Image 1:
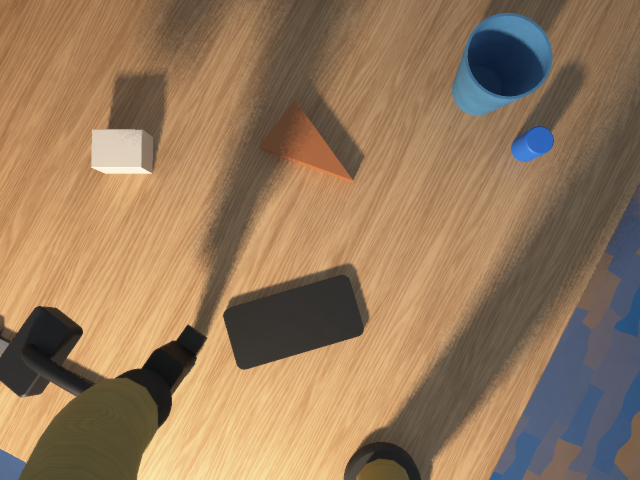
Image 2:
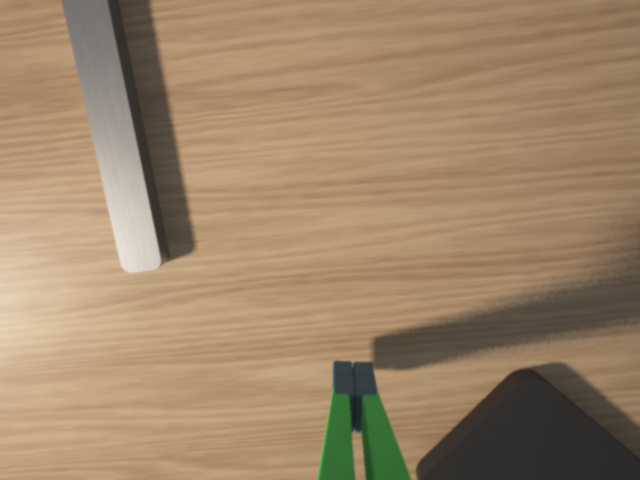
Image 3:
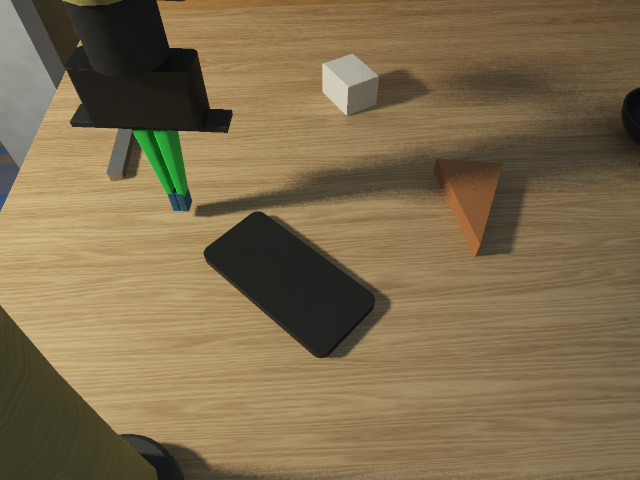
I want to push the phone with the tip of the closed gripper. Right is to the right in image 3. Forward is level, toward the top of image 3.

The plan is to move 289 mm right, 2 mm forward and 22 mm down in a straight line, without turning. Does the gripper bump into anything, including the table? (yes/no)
yes
